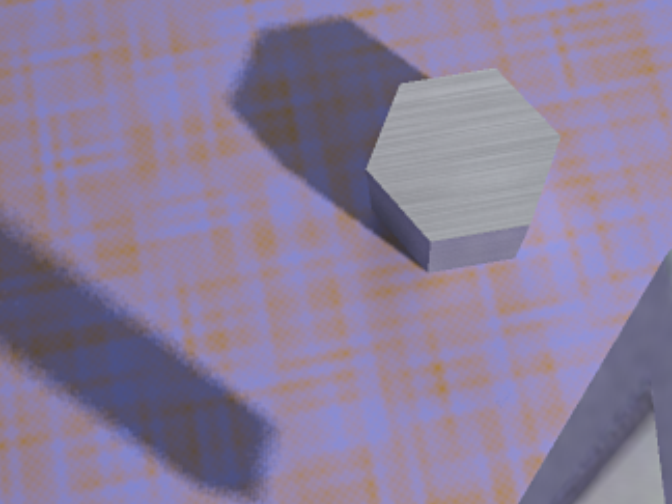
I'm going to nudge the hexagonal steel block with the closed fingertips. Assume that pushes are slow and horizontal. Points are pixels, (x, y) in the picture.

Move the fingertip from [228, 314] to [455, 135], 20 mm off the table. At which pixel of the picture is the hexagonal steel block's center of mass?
[460, 174]

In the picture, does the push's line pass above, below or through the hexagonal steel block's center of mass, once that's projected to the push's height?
Above it

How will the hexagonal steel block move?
It slides, and turns clockwise by about 40° (seen from above).
